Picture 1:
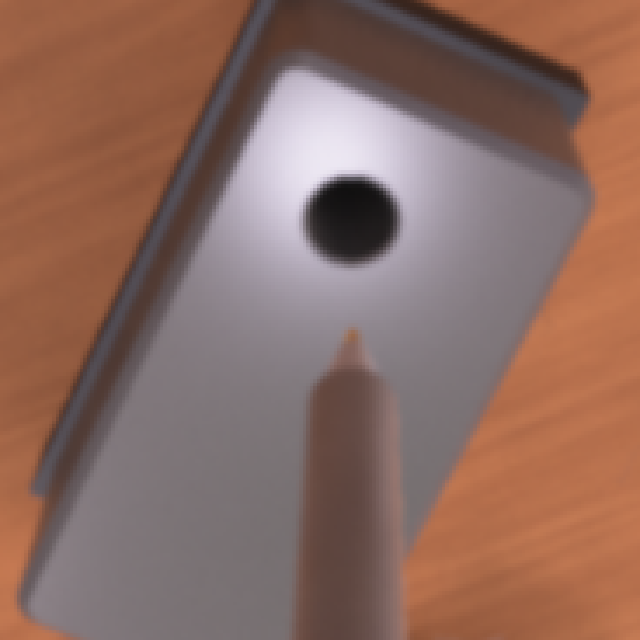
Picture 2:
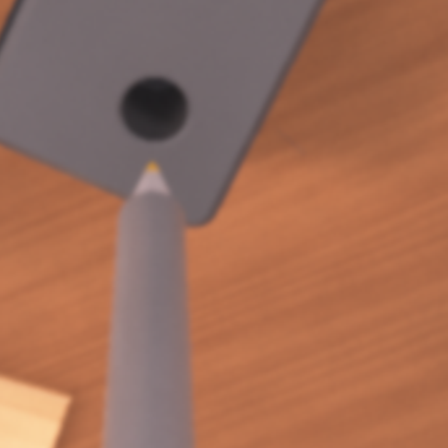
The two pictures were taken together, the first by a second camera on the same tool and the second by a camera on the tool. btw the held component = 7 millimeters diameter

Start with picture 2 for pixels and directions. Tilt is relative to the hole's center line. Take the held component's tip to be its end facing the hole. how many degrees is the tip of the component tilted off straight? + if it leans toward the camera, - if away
+2°
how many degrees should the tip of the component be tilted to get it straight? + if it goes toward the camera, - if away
-2°
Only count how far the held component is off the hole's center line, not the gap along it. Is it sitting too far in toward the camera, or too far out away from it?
Too far in toward the camera
